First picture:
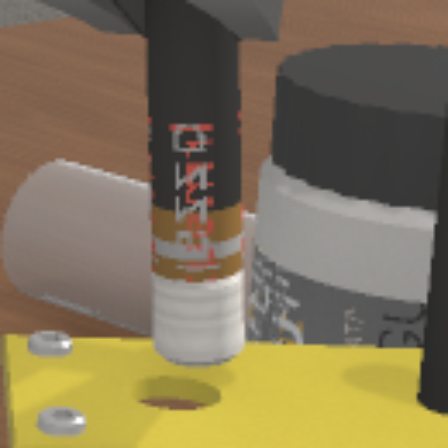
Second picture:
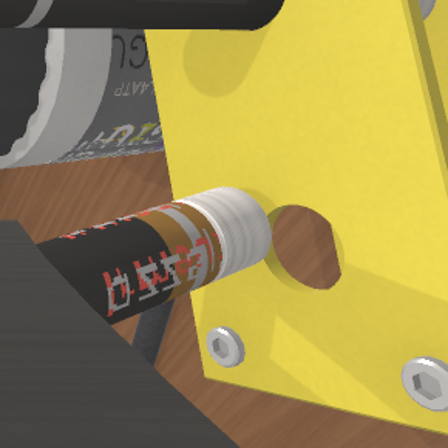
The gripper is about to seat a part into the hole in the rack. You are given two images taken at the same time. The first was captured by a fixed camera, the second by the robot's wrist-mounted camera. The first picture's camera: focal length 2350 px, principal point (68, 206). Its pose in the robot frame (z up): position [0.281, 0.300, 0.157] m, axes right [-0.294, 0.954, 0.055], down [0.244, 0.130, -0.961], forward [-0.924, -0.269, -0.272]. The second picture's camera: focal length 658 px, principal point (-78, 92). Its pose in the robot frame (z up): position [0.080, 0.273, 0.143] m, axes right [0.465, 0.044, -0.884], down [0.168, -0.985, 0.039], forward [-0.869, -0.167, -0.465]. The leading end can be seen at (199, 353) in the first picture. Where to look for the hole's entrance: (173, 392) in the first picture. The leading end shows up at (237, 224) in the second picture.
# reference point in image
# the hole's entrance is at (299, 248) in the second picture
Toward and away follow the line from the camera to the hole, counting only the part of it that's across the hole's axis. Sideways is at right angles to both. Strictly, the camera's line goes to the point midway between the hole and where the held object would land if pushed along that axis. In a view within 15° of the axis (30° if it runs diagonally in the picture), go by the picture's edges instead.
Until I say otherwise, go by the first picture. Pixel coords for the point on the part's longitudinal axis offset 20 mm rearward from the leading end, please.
(195, 190)
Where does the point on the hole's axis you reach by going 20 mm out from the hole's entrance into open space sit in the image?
(185, 225)
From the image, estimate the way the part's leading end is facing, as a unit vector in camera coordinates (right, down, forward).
[0.04, 0.95, 0.30]
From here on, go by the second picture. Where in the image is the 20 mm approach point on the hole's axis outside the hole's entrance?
(188, 275)
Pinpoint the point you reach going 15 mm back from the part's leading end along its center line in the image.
(160, 252)
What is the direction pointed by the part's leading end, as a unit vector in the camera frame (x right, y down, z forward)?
[0.86, -0.12, 0.50]
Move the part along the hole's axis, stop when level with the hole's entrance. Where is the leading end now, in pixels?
(251, 221)
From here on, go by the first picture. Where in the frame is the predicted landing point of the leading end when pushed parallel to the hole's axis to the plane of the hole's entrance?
(197, 375)
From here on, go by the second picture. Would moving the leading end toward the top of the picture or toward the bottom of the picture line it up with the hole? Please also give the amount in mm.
4.5 mm down
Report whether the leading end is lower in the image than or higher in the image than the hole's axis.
higher
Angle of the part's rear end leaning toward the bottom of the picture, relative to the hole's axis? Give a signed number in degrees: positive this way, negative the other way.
6
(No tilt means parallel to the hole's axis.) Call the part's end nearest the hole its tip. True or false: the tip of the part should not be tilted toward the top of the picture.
True
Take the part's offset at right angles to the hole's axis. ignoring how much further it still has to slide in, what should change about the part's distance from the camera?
make it closer
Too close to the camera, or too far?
Too far.
